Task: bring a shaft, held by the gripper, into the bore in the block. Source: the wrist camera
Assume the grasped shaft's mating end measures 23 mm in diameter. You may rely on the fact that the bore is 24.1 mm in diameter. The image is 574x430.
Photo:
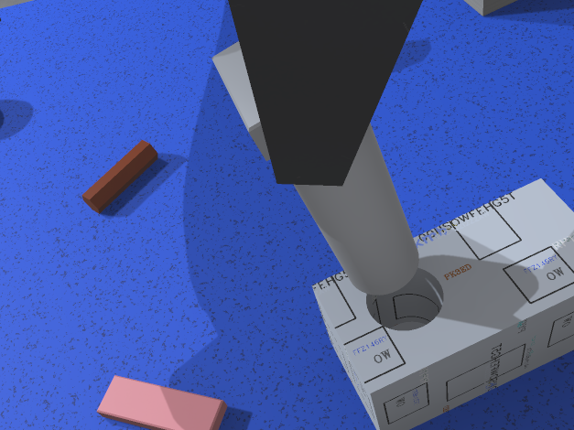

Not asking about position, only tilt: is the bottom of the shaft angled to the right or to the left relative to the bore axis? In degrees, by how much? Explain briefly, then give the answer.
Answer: Bottom at [383, 265]
30 mm back along its center line: [358, 212]
If it were straight, that would be at [373, 202]
The difference has a component of 16.5 px to the left
At about 3.66 px/mm, that's 16.5 / 3.66 = 4.5 mm
Its top leans asin(4.5 / 30) = 9° that way, so its bottom points to the right
So: Right, 9 deg

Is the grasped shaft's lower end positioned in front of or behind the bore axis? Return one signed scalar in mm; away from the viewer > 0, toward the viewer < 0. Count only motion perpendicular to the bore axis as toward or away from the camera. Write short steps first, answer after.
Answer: Bottom at [383, 265], bore at [404, 297]
Gap along the axis ≈ 6.6 mm
Pushed straight in, it lands at [385, 277]
Its miss has a component of 22.5 px away from the viewer
Scale that way ≈ 2.6 px/mm
Offset = 22.5 / 2.6 = 8.7 mm
So: 8.7

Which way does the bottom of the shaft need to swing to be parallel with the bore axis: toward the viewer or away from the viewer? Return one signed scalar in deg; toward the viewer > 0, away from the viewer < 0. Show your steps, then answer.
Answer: If it were straight, the shaft would be seen about 36° from end-on
It's seen about 33° from end-on
Its top leans 36 - 33 = 3° toward the viewer, so its bottom points away from the viewer
So: 3

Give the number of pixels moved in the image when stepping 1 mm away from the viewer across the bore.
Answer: 2.7

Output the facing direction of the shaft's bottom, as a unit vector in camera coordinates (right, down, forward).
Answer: [0.35, 0.45, 0.82]
